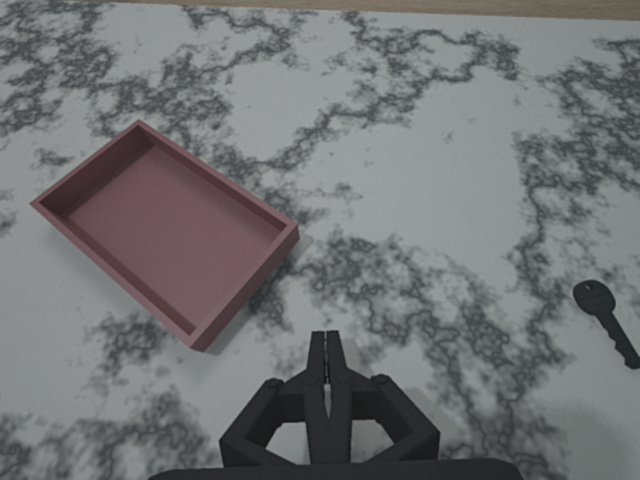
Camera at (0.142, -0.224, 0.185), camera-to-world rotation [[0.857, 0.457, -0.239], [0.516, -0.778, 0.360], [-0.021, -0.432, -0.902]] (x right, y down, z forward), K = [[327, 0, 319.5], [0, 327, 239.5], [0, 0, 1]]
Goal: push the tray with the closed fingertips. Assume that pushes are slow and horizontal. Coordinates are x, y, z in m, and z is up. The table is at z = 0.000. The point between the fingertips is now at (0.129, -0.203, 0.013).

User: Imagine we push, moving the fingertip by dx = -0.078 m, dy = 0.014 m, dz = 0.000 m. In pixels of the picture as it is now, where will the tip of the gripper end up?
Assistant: (221, 250)

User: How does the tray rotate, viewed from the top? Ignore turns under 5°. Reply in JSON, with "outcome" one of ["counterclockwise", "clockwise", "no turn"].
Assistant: {"outcome": "no turn"}
